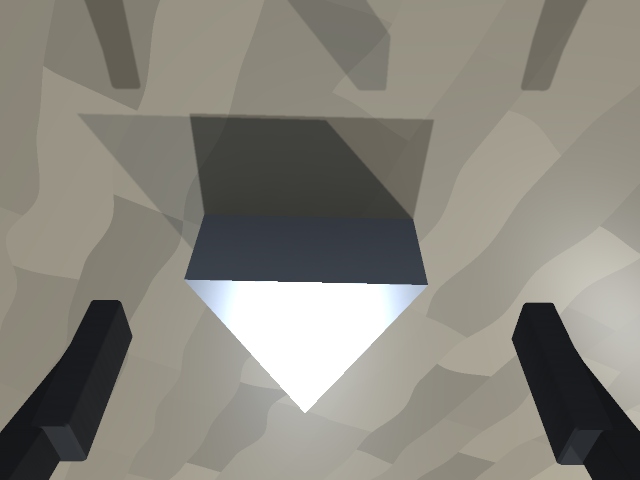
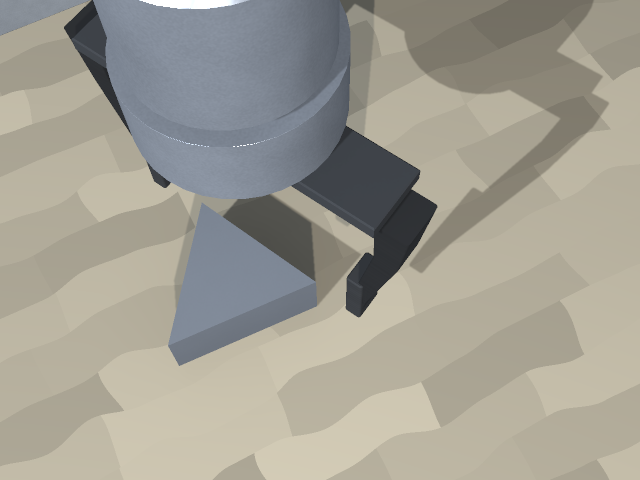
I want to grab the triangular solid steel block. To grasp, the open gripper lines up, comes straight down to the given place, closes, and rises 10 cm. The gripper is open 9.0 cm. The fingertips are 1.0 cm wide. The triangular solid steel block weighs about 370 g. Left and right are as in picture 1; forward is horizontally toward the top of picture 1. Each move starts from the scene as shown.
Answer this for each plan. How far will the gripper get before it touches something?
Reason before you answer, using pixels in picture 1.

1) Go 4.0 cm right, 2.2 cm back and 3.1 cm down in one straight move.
Path of the gripper's tip: (321, 319) to (453, 295)
Height above the table: 4.0 cm to 0.9 cm
After 2.2 cm, a finger hits the triangular solid steel block at (209, 306).
Answer: About 2.2 cm

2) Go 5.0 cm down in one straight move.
Path of the gripper's tip: (321, 319) to (322, 199)
Height above the table: 4.0 cm to -1.0 cm
After 4.1 cm, a finger hits the table at (494, 233).
Answer: About 4.1 cm
